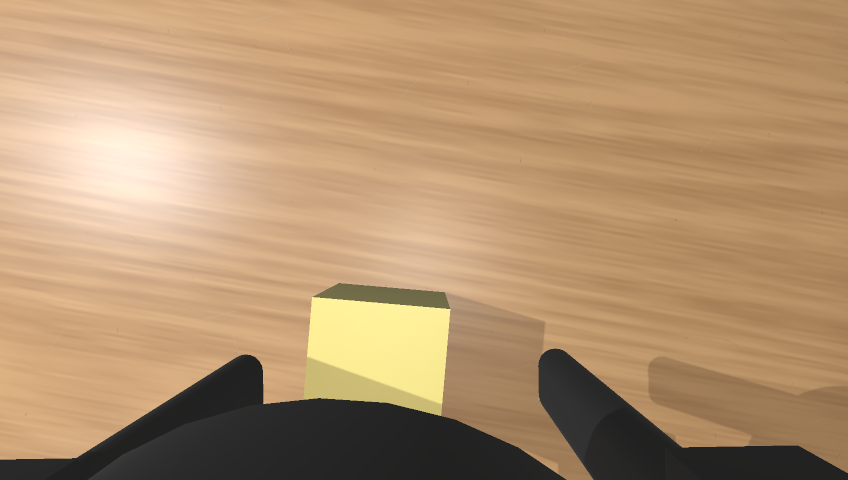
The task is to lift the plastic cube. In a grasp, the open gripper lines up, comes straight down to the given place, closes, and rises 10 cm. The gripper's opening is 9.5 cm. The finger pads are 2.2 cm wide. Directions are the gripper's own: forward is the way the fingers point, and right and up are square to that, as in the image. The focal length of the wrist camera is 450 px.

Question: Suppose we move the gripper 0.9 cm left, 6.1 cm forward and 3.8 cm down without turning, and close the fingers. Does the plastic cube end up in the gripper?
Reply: No.
